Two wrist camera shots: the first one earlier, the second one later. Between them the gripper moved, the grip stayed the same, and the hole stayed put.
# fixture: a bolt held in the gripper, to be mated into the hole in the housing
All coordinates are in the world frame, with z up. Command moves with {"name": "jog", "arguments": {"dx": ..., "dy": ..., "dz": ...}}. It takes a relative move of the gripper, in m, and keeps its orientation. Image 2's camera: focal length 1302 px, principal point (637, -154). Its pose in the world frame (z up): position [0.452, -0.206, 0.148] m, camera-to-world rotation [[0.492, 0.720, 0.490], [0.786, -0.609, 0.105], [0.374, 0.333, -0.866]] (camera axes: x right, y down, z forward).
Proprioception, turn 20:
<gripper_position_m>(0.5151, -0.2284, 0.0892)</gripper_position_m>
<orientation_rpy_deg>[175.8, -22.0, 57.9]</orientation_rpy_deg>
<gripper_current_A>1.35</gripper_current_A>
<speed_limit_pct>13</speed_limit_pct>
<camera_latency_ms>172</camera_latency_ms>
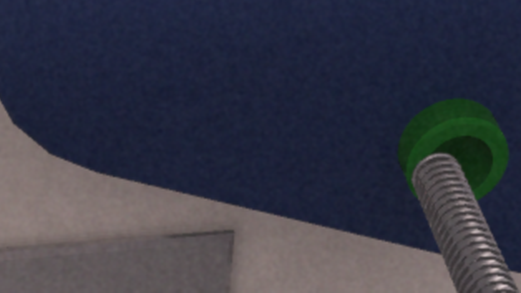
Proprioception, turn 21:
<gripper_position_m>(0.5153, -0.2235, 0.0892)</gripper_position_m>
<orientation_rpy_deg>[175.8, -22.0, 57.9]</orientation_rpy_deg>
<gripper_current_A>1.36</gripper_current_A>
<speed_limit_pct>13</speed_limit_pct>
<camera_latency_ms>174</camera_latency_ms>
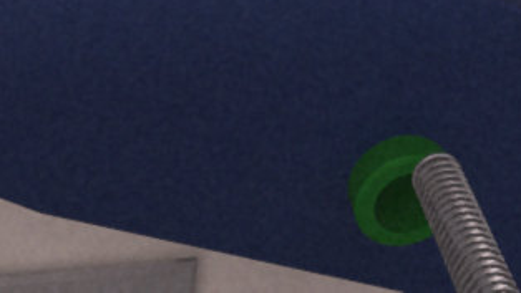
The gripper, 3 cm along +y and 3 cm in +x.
{"name": "jog", "arguments": {"dx": 0.0300, "dy": 0.0300, "dz": 0.0000}}
